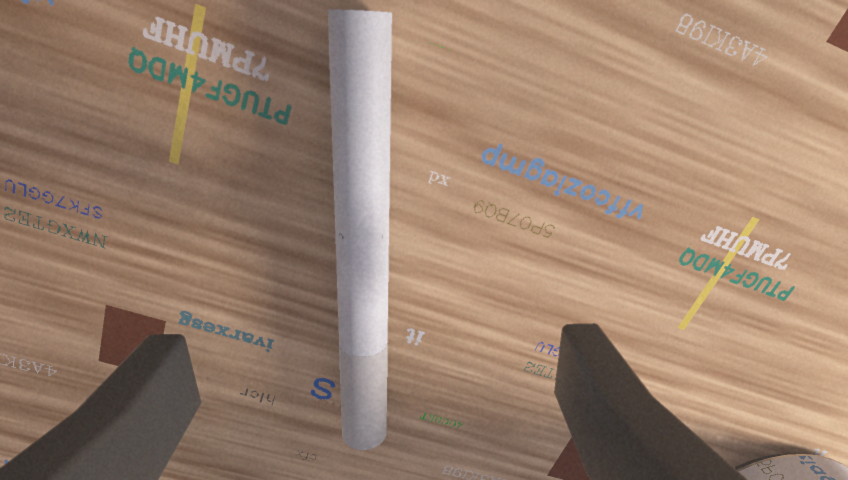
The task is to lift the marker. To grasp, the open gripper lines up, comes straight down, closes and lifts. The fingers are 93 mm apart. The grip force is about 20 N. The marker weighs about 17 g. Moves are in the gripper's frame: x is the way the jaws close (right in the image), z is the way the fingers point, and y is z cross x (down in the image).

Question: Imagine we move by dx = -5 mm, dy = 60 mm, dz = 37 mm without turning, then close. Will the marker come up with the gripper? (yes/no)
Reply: yes

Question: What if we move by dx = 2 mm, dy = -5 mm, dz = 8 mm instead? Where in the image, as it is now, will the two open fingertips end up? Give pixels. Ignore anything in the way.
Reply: (210, 338) and (559, 329)
